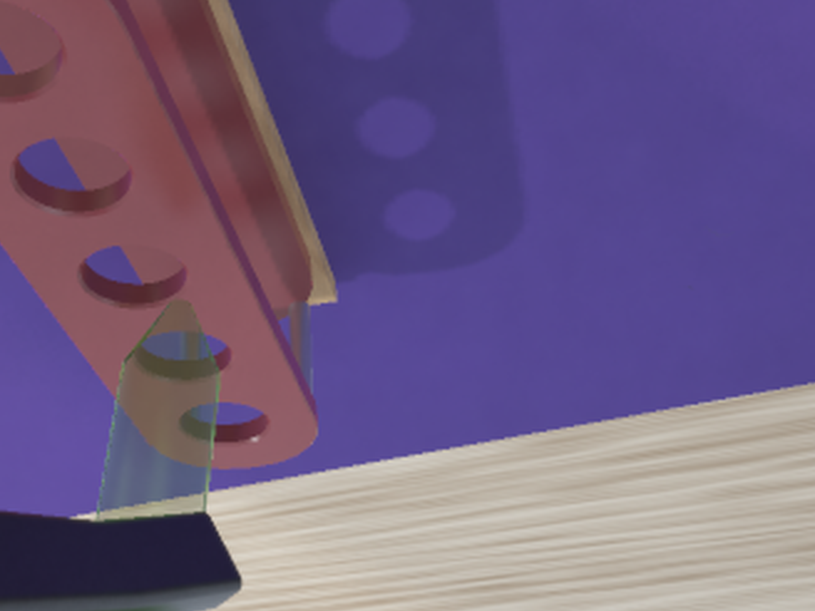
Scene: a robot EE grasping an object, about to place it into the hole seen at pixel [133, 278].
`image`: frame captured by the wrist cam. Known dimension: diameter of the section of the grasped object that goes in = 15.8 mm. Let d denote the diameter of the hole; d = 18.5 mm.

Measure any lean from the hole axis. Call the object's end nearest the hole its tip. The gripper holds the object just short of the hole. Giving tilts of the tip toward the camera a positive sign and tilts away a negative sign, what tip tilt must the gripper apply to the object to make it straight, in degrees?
+7°
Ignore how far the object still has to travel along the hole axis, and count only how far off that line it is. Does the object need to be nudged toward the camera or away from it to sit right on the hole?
Away from it
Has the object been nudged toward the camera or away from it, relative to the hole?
Toward it
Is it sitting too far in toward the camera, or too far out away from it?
Too far in toward the camera
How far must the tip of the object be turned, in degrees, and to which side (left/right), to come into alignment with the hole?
5 degrees, left
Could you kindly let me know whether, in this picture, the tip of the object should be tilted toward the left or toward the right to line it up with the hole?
The tip should be tilted toward the left.
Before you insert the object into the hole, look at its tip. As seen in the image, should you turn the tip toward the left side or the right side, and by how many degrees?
The left side, 5 degrees
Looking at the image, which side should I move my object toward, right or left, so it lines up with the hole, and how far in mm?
Left, 8 mm
